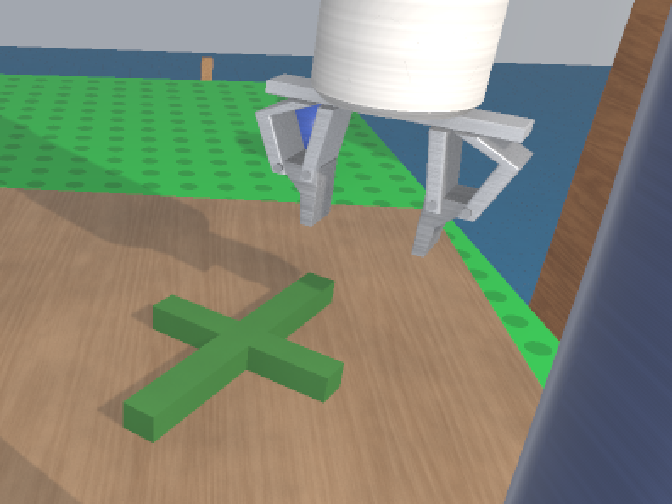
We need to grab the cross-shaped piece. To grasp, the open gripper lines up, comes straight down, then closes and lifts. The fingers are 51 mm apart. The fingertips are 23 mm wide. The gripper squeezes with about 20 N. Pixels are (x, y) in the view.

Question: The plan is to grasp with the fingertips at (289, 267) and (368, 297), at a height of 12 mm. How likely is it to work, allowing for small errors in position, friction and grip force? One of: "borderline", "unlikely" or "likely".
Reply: borderline
